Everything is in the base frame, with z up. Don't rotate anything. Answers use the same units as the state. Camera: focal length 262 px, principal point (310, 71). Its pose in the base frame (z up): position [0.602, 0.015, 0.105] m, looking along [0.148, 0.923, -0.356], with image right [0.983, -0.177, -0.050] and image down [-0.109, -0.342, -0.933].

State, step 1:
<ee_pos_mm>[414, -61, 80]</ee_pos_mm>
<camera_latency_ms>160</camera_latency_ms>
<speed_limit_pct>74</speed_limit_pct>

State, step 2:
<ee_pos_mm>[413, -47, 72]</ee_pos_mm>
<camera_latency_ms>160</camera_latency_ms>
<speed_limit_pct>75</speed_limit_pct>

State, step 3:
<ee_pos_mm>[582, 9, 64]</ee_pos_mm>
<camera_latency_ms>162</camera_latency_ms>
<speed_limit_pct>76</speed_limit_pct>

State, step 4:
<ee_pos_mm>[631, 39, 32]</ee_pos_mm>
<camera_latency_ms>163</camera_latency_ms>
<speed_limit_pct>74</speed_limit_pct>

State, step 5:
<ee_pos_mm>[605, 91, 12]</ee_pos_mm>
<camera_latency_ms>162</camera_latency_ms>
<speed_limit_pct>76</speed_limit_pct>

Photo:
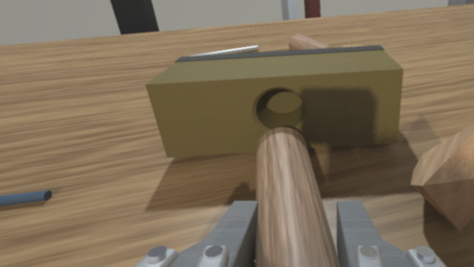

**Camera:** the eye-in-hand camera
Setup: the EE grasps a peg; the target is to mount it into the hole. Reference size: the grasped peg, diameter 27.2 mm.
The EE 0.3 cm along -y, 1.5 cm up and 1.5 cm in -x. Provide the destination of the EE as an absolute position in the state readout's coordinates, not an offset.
[590, 88, 27]

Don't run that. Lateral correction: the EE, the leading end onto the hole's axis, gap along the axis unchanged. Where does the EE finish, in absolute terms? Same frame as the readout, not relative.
[605, 91, 29]
